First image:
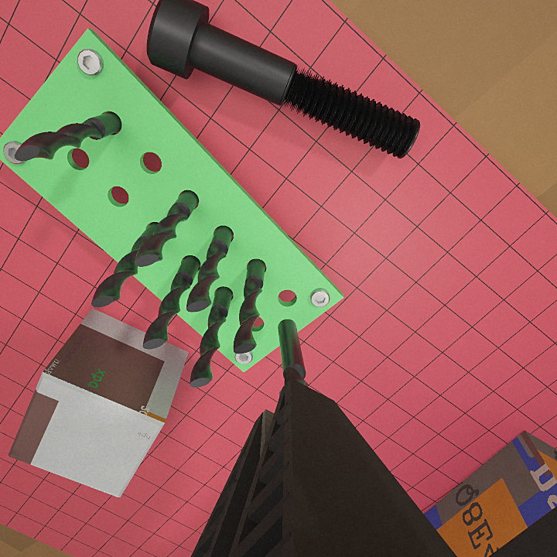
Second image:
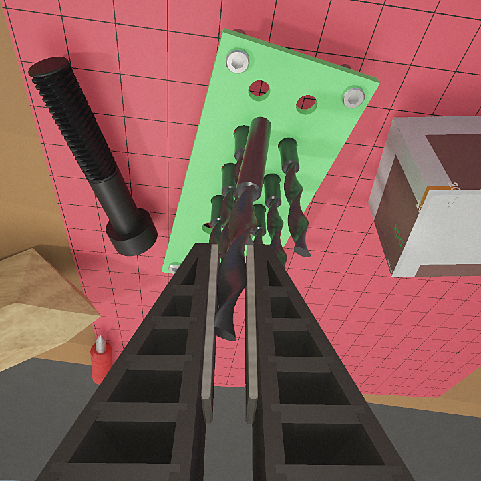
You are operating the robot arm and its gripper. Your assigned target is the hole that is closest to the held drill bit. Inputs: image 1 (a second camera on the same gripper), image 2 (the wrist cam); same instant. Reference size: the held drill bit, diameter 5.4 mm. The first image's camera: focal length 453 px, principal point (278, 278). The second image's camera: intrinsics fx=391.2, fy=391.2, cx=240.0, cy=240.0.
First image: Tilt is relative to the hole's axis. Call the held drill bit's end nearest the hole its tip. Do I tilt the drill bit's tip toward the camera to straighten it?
Yes.

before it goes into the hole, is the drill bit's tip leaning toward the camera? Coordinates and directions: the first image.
no

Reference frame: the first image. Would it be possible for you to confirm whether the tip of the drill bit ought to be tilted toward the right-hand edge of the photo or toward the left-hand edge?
It ought to be tilted toward the right-hand edge.
